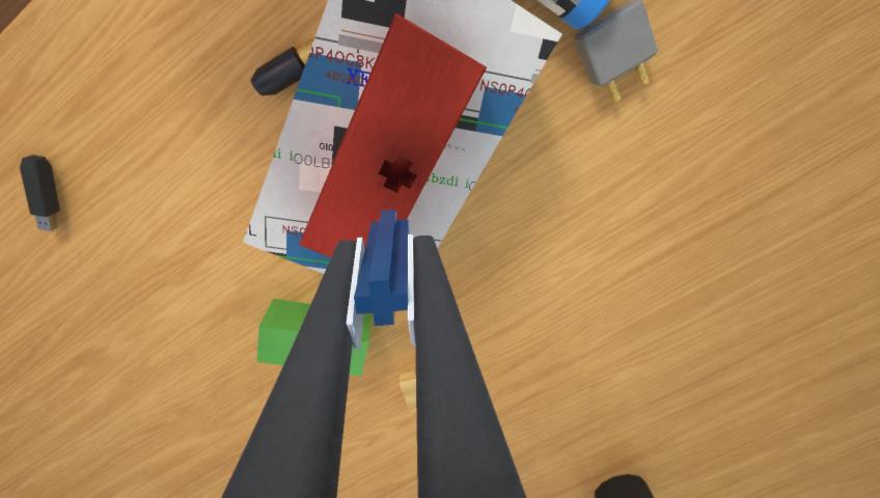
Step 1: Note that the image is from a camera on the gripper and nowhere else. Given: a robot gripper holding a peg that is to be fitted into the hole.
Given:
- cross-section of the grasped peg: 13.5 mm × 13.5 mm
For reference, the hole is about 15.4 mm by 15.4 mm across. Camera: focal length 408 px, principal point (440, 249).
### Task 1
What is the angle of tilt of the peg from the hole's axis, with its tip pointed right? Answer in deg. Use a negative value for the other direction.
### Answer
0
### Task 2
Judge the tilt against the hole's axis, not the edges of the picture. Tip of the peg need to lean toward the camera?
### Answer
Yes
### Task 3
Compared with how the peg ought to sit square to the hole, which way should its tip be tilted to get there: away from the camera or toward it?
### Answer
Toward it
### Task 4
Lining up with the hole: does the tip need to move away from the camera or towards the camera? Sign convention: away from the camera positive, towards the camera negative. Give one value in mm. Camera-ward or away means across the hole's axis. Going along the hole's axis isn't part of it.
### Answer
-10
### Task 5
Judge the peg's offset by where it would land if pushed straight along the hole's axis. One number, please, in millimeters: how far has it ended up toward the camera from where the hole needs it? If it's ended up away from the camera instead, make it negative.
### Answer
-10 mm
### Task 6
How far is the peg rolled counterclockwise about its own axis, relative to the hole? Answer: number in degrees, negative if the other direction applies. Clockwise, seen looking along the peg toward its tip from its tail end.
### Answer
31
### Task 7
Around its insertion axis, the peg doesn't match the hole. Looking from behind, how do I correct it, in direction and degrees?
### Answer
Clockwise by 31°
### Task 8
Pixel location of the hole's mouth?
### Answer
(397, 174)
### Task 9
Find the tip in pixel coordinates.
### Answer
(390, 227)
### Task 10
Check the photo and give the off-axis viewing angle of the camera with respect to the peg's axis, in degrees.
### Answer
22°
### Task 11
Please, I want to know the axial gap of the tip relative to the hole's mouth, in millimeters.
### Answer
33 mm
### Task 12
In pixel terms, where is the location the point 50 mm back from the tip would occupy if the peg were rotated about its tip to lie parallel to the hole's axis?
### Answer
(382, 306)
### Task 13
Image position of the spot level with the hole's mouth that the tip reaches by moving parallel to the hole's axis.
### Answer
(393, 196)
